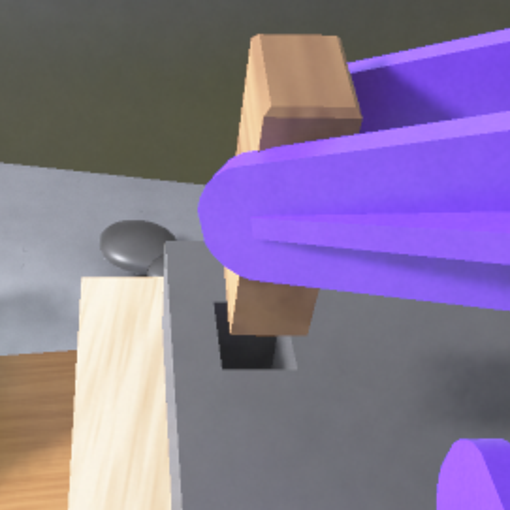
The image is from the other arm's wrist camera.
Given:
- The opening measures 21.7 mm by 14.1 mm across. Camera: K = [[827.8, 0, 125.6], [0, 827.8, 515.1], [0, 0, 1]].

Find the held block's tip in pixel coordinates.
[262, 297]
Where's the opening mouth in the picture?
[253, 334]
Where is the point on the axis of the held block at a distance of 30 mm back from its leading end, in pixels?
[294, 127]
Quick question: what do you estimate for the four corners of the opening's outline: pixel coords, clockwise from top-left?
[213, 302], [282, 301], [297, 369], [221, 370]
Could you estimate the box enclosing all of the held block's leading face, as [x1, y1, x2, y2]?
[228, 262, 300, 336]
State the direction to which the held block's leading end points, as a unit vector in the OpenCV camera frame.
[-0.01, 0.57, 0.82]
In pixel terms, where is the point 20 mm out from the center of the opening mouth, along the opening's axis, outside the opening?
[266, 241]
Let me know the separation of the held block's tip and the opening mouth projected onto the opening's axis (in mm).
17.5 mm
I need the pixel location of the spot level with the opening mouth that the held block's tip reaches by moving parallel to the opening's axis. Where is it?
[251, 379]
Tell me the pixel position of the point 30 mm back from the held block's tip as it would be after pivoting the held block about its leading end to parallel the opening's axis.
[289, 115]
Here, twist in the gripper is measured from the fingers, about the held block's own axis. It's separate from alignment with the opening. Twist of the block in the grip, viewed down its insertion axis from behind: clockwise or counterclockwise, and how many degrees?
Counterclockwise 29°
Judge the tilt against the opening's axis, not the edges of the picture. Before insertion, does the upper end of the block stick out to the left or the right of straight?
right
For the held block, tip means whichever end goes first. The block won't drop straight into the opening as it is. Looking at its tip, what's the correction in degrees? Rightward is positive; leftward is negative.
+2°
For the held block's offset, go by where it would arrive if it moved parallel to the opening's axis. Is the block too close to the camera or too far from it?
Too close
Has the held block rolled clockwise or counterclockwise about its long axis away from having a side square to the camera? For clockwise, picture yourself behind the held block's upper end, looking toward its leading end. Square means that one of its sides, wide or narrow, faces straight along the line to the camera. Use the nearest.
Counterclockwise
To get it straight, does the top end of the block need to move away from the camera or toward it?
Away
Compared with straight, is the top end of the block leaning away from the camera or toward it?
Toward
